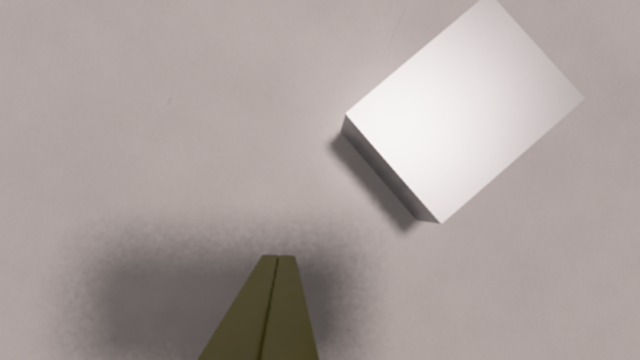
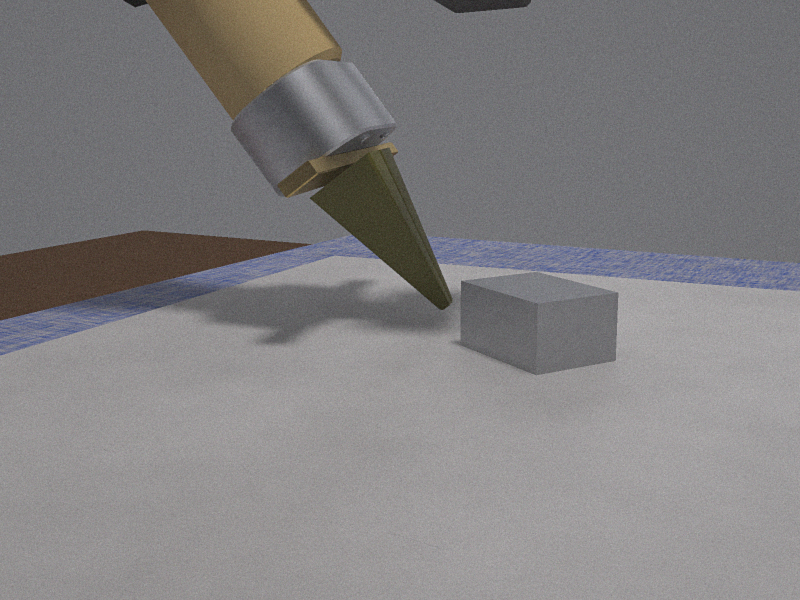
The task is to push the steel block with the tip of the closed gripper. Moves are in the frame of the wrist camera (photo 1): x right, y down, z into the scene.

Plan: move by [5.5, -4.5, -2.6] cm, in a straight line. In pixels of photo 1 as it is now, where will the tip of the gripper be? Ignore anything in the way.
[526, 71]

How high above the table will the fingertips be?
3.5 cm

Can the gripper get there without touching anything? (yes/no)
no
